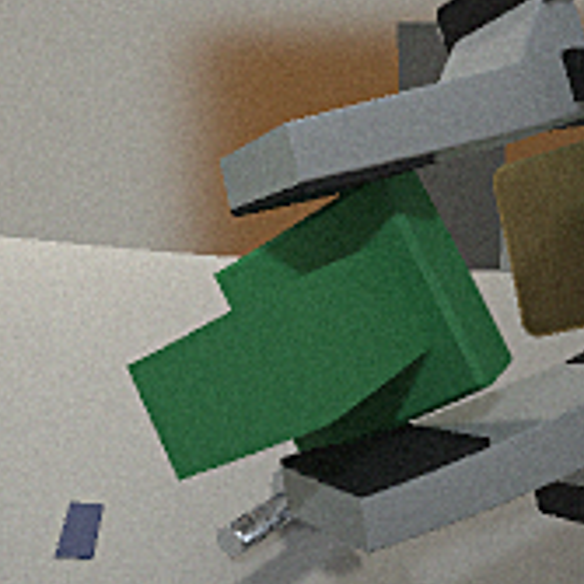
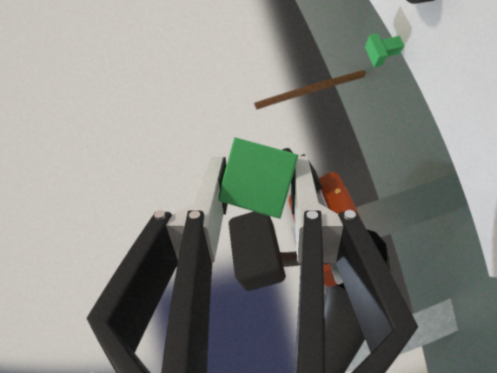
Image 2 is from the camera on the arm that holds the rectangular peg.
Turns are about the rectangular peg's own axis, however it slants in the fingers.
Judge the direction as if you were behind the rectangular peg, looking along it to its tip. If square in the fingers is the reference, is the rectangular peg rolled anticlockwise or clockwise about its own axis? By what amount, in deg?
16 deg clockwise

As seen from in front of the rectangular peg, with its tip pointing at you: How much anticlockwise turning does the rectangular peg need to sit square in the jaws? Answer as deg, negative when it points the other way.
-16

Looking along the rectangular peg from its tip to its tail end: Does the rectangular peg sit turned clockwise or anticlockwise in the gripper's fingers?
anticlockwise

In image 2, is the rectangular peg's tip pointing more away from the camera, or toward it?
away
